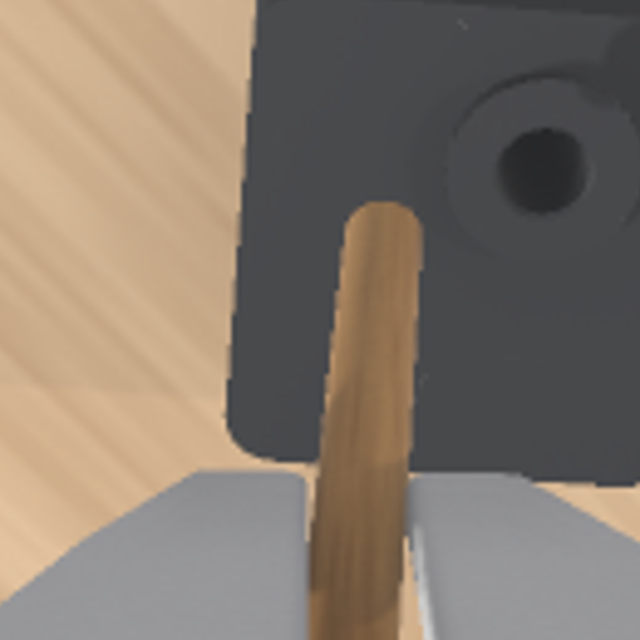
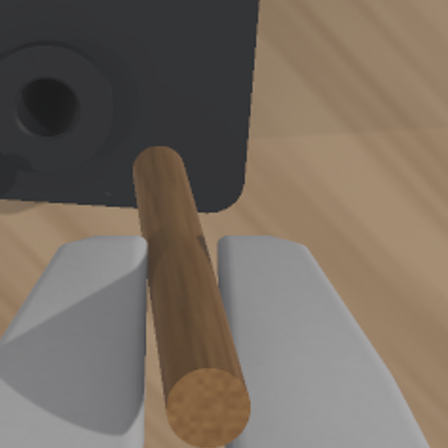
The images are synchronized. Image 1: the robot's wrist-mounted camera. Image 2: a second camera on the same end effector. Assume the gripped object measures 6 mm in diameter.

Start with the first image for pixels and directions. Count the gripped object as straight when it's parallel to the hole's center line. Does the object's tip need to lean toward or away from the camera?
It needs to lean away from the camera.
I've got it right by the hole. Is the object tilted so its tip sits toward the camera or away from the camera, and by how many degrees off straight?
Tip toward the camera, 5°
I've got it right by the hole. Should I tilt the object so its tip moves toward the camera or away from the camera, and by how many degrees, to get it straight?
Tip away from the camera, 5°
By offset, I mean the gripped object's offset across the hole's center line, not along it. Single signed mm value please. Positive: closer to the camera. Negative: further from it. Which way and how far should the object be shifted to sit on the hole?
-4.5
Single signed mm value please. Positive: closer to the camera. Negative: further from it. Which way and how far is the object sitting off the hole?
4.5
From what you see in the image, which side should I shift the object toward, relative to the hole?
The right
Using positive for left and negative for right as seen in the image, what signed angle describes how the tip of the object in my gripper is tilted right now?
-5°
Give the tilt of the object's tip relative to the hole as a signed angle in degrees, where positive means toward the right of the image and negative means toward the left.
+5°
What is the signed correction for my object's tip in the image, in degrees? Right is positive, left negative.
-5°
